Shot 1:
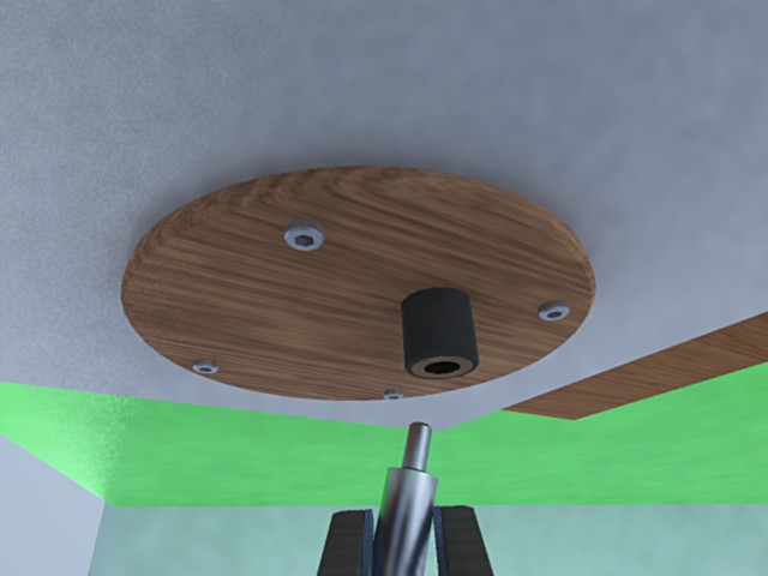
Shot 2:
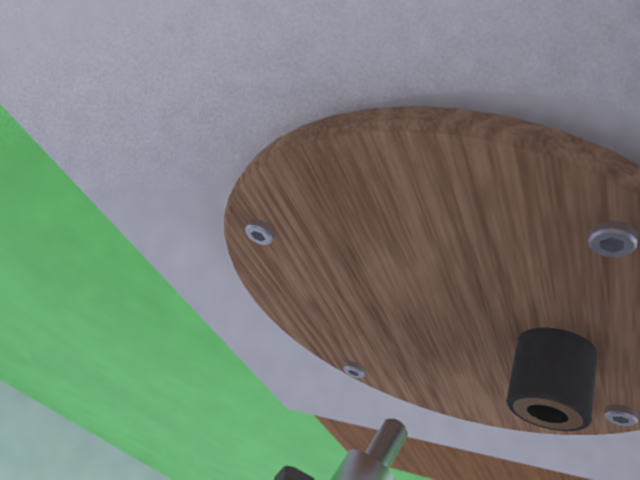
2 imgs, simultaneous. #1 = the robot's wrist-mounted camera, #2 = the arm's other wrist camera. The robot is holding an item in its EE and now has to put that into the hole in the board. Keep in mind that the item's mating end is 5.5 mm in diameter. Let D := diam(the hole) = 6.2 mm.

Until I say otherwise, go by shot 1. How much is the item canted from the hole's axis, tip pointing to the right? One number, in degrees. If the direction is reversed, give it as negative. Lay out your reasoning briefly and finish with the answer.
Tip at [421, 424]
20 mm back along its center line: [405, 518]
If it were straight, that would be at [428, 520]
The difference has a component of 23.3 px to the left
At about 4.75 px/mm, that's 23.3 / 4.75 = 4.9 mm
Its rear end leans asin(4.9 / 20) = 14° that way, so its tip points to the right
Answer: 14
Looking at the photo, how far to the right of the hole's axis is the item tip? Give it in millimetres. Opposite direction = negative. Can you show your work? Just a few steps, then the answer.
Tip at [421, 424], hole at [442, 367]
Gap along the axis ≈ 0.6 mm
Pushed straight in, it lands at [421, 421]
Its miss has a component of 24.9 px to the left
Scale that way ≈ 5.02 px/mm
Offset = 24.9 / 5.02 = 5.0 mm
Answer: -5.0
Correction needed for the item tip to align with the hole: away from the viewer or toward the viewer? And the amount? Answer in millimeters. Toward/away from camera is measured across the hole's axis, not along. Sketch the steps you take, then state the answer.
Shot 1: tip at [421, 424], hole at [442, 367]
Shot 2: tip at [397, 424], hole at [547, 413]
Let g be the gap along the axis, d the offset away from shot 1's camera, and s the offset to the right in shot 1
s ≈ -5.0 mm
In shot 1 it looks 12.4 mm out along the axis: 0.94 g + 0.34 d + 0.01 s = 12.4
In shot 2 it looks -27.7 mm across the axis (right is positive): -0.69 d + 0.72 s = -27.7
Solving: g = 0.6 mm, d = 34.9 mm
Answer: 34.9 mm toward
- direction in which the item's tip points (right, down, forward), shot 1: [0.21, -0.85, 0.48]
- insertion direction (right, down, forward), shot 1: [-0.03, -0.86, 0.51]
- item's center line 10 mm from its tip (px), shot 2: [374, 465]
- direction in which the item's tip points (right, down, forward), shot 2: [0.55, -0.60, 0.58]
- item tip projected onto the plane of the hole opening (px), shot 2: [398, 421]
